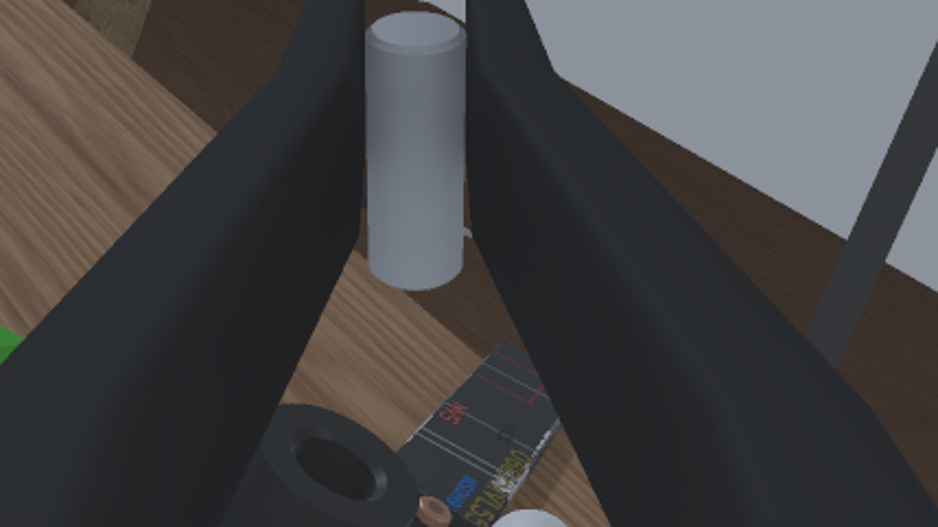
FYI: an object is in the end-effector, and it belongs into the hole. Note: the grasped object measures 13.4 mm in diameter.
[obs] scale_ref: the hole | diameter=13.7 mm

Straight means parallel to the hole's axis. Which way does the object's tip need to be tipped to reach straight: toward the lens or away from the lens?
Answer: Toward the lens, by 17.9°.
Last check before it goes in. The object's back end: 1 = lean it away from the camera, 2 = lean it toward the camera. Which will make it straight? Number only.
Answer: 1
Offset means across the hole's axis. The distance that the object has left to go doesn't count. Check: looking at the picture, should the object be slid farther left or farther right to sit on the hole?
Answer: Farther right
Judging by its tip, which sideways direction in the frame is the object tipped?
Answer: Right
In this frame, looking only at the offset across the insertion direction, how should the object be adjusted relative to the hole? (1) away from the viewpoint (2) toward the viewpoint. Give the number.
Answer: 1
